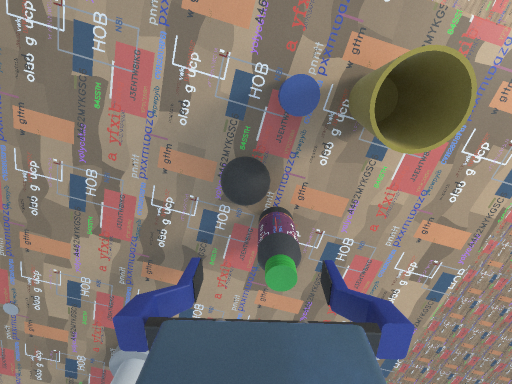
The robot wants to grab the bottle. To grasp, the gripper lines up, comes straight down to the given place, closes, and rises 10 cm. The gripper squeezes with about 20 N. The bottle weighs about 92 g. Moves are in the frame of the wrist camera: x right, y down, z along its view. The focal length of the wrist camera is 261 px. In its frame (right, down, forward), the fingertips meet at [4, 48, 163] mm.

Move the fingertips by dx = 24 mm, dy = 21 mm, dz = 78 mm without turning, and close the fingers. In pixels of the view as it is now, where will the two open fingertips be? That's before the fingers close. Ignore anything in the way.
[245, 266] and [326, 268]

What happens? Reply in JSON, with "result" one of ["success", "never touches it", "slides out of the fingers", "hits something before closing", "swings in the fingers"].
{"result": "success"}

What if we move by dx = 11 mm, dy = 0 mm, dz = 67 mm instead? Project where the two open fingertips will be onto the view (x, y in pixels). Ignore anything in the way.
[231, 246] and [315, 247]

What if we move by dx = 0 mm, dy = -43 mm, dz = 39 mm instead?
[213, 197] and [308, 199]
